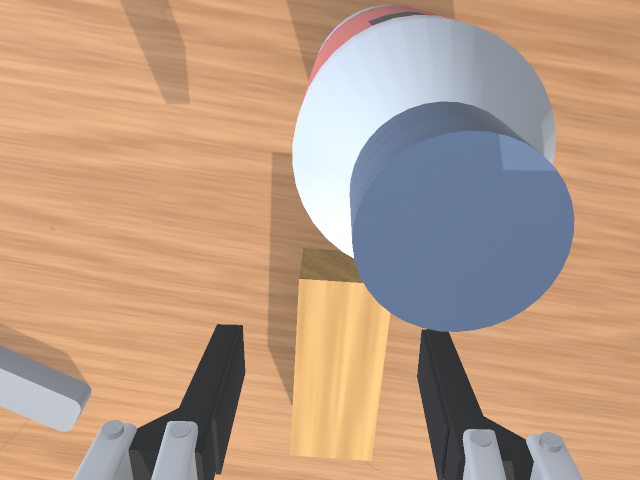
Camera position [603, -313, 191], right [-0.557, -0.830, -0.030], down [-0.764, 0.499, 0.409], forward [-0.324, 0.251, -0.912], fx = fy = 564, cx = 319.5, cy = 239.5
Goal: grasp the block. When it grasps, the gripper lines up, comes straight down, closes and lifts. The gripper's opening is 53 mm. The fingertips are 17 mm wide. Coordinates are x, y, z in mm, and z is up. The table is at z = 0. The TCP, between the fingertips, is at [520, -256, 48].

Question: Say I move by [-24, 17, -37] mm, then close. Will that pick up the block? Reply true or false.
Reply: true

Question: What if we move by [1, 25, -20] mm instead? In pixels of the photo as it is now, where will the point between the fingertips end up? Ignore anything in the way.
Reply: [270, 348]

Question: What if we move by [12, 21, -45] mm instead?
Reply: [270, 283]

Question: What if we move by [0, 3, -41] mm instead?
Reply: [325, 289]

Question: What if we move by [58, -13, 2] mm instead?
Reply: [252, 177]

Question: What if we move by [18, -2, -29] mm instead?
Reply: [307, 260]
